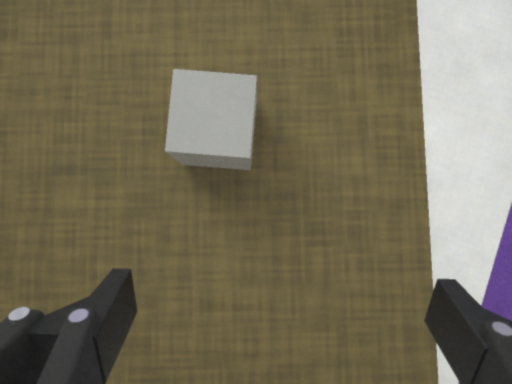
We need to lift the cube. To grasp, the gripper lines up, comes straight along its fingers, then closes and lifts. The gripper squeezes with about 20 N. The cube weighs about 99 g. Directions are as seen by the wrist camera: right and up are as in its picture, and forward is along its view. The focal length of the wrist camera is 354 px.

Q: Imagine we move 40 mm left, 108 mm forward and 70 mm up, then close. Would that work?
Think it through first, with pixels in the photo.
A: Open fingertips: (129, 132) and (282, 137)
Their height above the table: 24 mm
Way in: clear.
The fingers overlap it by 30 mm from their tips.
Width at the pads: 49 mm
Once gripped, the pads press on it head-on.
Weight: about 99 g
Center of mass: (215, 124)
The pads can hold that.
Answer: Yes.

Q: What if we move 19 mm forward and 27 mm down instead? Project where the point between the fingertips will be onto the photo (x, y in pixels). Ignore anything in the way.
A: (278, 352)

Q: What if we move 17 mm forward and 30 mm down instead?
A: (279, 361)
